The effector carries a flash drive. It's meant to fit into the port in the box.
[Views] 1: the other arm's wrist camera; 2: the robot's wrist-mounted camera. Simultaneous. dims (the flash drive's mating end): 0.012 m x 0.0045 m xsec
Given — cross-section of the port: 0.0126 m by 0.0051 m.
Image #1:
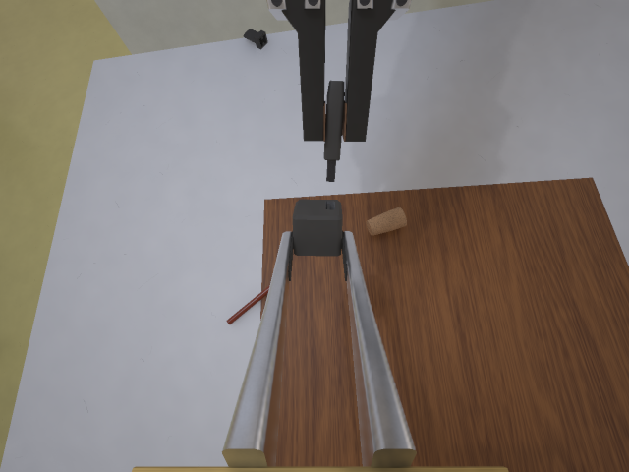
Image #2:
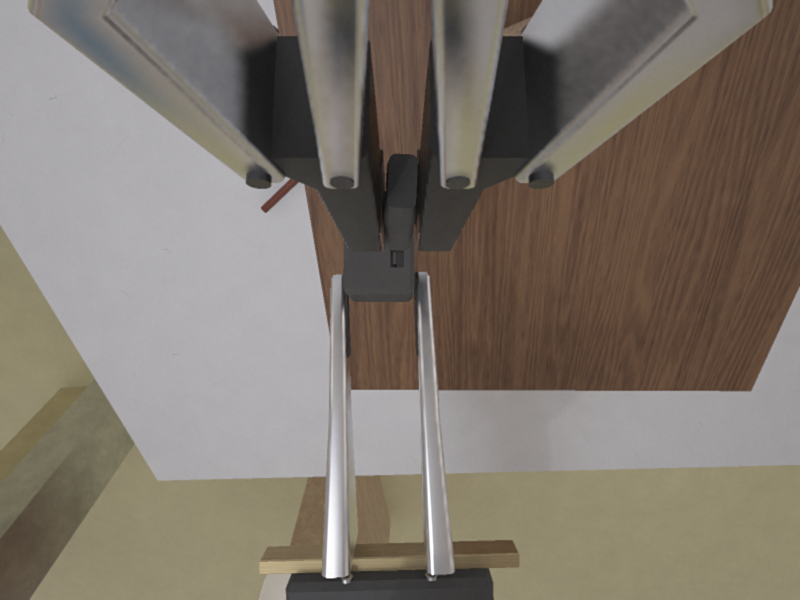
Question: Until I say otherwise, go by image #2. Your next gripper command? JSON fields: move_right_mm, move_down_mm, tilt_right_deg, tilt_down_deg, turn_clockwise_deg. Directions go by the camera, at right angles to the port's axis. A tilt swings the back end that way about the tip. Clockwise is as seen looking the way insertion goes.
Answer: {"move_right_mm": -0.1, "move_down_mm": 1.7, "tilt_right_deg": -2, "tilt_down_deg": 1, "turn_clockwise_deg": -3}

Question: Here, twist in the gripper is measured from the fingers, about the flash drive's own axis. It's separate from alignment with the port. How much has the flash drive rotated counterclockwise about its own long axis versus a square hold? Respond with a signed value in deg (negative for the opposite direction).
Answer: -3
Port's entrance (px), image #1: (330, 205)
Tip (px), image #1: (330, 178)
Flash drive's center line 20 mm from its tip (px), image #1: (333, 141)
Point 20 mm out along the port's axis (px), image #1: (330, 171)
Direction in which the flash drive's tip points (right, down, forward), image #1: [-0.04, 0.88, 0.46]
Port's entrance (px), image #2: (397, 251)
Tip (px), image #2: (396, 235)
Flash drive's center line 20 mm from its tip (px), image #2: (398, 217)
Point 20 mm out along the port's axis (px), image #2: (396, 237)
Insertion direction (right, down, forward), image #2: [0.01, 0.14, 0.99]
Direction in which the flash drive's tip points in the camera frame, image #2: [-0.04, 0.14, 0.99]
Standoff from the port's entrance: 15.4 mm
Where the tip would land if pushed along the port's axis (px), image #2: (397, 246)
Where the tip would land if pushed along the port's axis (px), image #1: (330, 204)

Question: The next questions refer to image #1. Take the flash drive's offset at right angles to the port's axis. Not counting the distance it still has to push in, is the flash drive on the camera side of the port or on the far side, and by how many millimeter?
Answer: On the far side, 1.7 mm.

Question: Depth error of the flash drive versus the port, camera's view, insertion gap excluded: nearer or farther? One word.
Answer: farther
